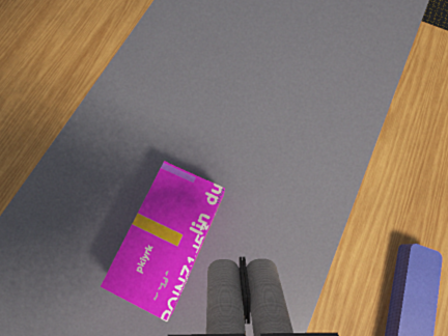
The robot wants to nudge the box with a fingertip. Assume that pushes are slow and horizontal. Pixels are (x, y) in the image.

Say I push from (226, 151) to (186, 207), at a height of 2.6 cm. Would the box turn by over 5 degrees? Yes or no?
No
